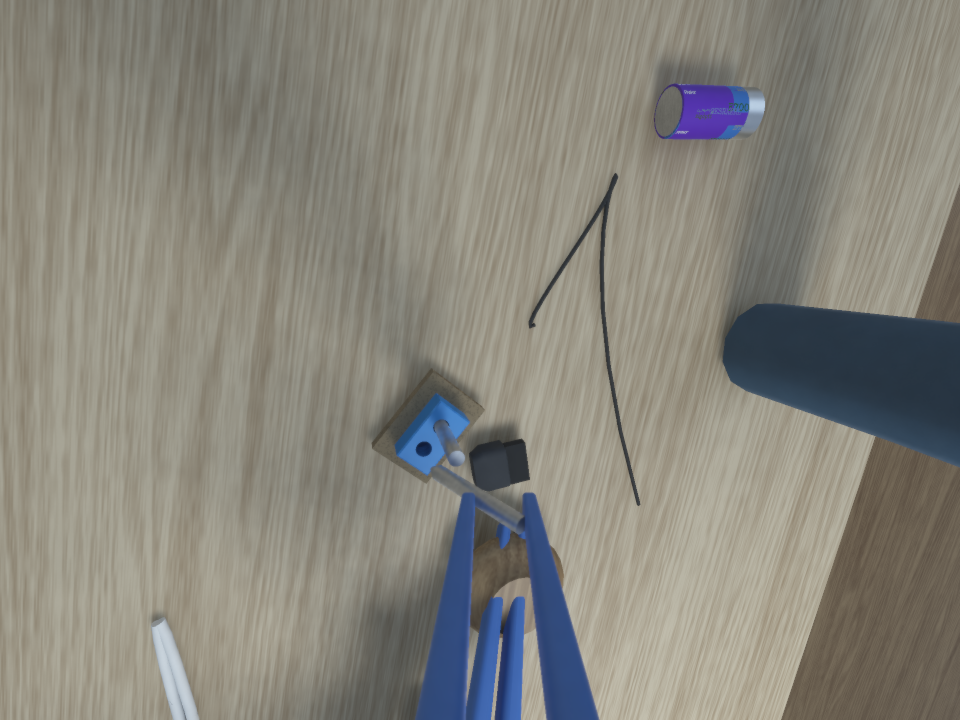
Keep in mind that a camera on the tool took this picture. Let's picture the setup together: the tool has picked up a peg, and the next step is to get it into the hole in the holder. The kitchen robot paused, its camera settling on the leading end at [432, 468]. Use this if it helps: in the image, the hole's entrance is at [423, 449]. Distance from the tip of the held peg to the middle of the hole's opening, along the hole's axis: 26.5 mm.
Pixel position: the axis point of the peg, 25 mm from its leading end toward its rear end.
[469, 492]
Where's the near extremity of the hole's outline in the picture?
[421, 441]
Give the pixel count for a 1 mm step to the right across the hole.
2.0
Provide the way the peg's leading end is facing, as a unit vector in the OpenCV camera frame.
[-0.71, -0.25, 0.66]
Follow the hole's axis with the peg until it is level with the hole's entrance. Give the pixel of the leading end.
[424, 447]
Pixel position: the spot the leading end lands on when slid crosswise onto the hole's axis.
[431, 470]
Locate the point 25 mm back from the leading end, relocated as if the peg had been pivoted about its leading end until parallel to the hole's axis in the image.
[440, 493]
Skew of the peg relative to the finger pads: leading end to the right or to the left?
Left
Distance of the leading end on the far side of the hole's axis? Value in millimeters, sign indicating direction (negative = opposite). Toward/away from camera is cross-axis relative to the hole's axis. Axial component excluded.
-1
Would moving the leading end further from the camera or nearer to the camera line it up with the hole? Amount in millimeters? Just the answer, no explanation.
1 mm further
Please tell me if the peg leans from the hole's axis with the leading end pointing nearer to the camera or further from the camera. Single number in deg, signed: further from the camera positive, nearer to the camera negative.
-16
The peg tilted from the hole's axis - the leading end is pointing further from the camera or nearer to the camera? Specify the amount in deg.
16 degrees nearer
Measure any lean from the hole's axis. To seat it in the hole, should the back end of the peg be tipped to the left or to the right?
left
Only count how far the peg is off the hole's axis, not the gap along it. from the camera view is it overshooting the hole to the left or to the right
to the right
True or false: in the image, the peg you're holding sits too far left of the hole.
False
